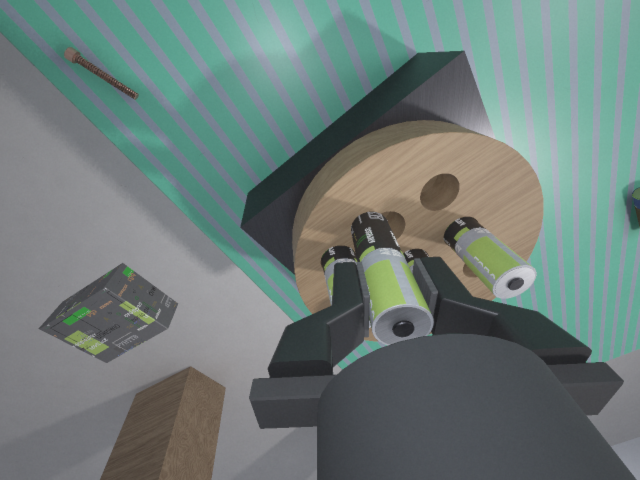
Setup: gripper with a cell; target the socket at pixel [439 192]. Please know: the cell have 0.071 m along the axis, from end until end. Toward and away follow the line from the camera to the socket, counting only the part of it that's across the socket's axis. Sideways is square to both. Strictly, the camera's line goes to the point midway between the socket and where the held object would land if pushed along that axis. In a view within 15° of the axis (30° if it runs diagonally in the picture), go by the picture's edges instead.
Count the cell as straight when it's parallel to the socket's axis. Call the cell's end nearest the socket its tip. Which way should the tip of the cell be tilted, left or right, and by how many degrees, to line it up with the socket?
Left, 3.7 degrees
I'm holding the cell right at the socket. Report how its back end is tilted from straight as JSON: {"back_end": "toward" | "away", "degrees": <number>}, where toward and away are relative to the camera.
{"back_end": "toward", "degrees": 6.3}
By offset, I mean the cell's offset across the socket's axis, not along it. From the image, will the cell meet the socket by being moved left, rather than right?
No
